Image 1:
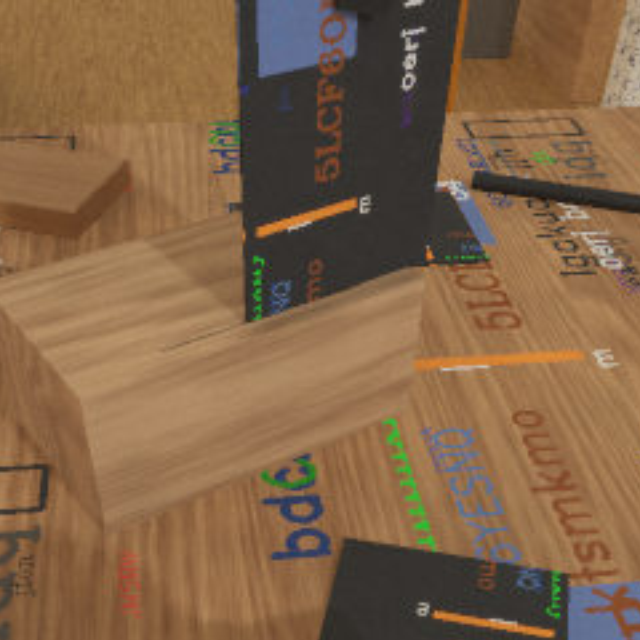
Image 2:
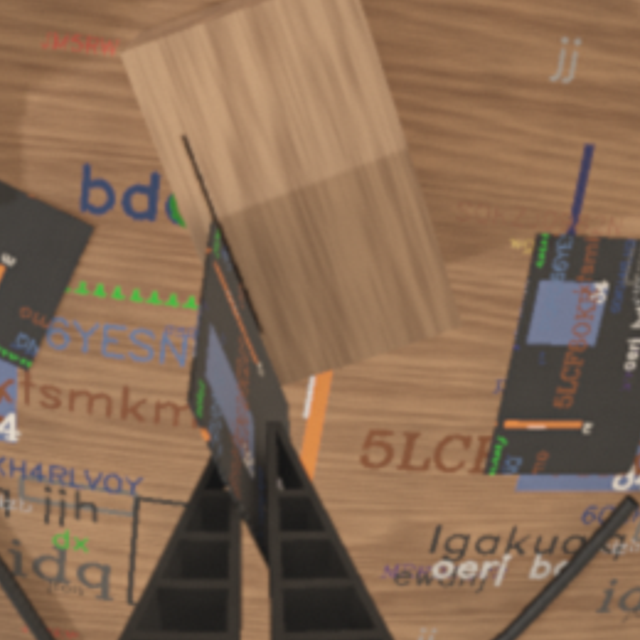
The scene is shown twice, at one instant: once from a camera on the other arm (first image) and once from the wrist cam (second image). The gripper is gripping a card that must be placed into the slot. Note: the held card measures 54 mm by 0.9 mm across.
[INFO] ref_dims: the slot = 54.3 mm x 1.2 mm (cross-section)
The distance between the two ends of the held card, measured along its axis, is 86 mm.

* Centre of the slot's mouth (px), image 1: (263, 314)
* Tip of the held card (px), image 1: (339, 290)
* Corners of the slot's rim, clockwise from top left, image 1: (164, 346), (351, 283), (354, 285), (167, 349)
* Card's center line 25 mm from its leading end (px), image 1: (345, 183)
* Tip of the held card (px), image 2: (250, 316)
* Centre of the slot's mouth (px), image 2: (222, 239)
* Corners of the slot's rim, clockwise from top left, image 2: (182, 141), (187, 139), (261, 329), (256, 331)
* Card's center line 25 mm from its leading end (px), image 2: (250, 362)
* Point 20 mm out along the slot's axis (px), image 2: (220, 269)
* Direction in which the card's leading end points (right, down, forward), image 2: [-0.02, -0.19, 0.98]
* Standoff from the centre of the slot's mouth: 0 mm
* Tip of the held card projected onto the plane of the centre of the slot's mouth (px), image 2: (250, 316)
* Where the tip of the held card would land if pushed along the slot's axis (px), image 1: (339, 290)

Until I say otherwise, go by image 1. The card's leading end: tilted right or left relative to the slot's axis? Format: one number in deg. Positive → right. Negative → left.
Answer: 0.0

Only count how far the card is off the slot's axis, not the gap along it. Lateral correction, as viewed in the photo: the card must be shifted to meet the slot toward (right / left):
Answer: Left

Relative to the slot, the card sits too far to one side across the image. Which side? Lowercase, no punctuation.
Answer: right

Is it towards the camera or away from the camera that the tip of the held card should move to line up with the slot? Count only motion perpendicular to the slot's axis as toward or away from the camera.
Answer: Towards

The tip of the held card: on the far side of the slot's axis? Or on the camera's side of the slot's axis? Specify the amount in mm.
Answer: 12 mm to the far side

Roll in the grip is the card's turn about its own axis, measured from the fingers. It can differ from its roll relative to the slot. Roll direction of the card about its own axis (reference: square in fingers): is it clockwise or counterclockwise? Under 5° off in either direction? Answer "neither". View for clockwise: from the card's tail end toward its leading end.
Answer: Counterclockwise

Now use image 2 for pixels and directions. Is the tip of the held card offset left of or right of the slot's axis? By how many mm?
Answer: 8 mm right
